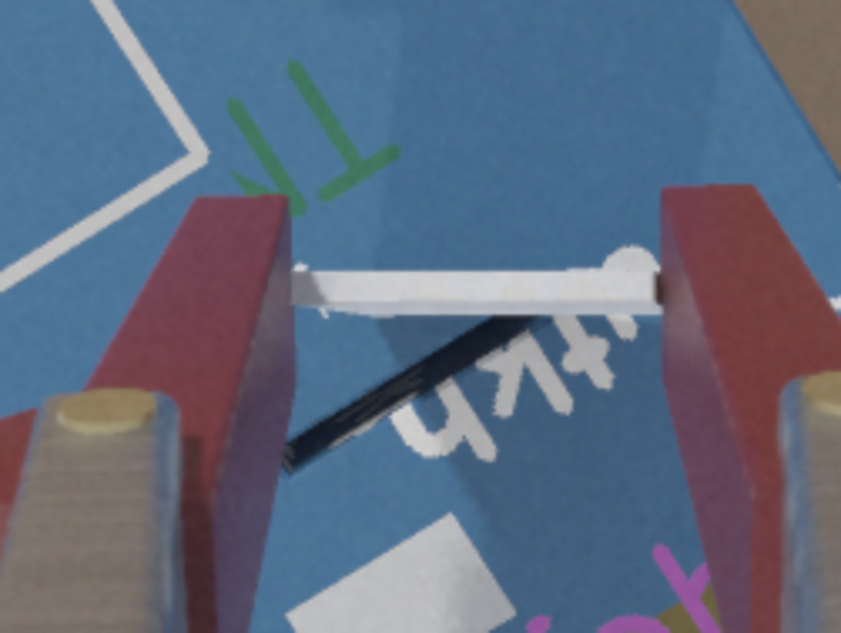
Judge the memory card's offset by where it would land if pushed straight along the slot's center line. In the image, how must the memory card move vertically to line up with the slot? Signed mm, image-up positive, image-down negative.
-7.2 mm
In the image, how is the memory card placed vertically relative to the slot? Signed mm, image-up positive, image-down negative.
+7.2 mm
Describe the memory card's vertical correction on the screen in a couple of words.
Move it down
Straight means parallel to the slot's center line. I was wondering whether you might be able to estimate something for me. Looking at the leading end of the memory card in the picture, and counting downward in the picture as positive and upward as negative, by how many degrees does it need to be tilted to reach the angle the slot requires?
-14.2°
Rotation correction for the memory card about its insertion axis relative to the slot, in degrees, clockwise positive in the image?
-31.3
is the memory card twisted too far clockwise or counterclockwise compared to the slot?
clockwise
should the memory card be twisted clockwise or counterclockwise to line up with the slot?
counterclockwise
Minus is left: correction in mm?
-8.9 mm
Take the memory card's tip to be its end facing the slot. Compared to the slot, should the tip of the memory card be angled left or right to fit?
Left.
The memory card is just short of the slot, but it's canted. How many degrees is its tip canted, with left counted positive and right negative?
-7.4°
